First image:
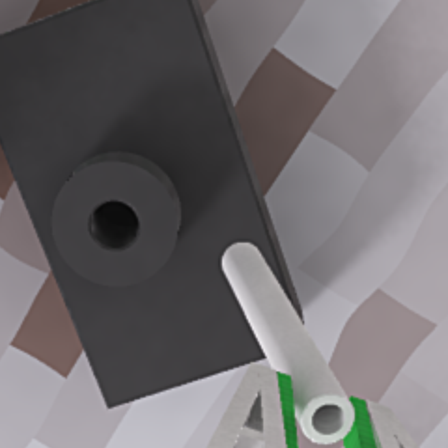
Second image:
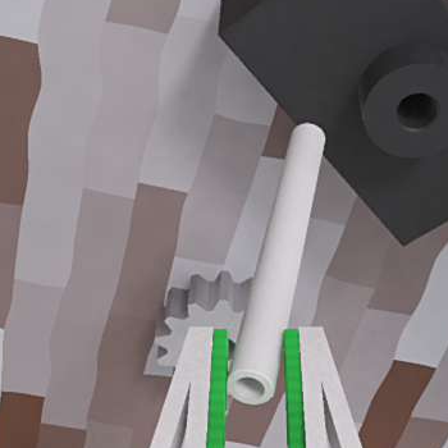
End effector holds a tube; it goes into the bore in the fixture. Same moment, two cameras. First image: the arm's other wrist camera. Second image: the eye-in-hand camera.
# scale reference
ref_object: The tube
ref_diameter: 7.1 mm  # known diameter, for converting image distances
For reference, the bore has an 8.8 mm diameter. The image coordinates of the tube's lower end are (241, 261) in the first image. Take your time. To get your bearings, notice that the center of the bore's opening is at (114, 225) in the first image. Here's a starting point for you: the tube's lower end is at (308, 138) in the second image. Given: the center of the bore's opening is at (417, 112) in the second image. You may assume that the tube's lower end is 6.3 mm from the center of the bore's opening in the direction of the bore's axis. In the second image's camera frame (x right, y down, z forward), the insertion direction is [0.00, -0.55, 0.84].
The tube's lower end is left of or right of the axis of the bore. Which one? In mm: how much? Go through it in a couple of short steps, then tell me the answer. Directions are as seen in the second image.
Tip at (308, 138), bore at (417, 112)
Gap along the axis ≈ 6.3 mm
Pushed straight in, it lands at (306, 123)
Its miss has a component of 110.7 px left
Scale that way ≈ 4.68 px/mm
Offset = 110.7 / 4.68 = 23.7 mm
Final answer: left, 23.7 mm

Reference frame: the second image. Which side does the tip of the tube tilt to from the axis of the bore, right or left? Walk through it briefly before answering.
Tip at (308, 138)
50 mm back along its center line: (270, 298)
If it were straight, that would be at (324, 299)
The difference has a component of 51.8 px left
At about 6.16 px/mm, that's 51.8 / 6.16 = 8.4 mm
Its rear end leans asin(8.4 / 50) = 10° that way, so its tip points right
Final answer: right
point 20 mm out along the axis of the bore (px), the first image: (102, 251)
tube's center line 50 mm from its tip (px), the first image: (298, 364)
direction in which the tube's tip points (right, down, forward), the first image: [-0.13, -0.42, 0.90]
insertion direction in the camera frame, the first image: [0.03, -0.38, 0.93]
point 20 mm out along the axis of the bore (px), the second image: (433, 162)
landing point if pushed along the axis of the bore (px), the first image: (242, 253)

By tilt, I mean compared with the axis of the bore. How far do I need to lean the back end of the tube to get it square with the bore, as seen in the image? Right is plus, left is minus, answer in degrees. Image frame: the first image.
-9°

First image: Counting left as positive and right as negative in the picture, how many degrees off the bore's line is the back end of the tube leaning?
-9°
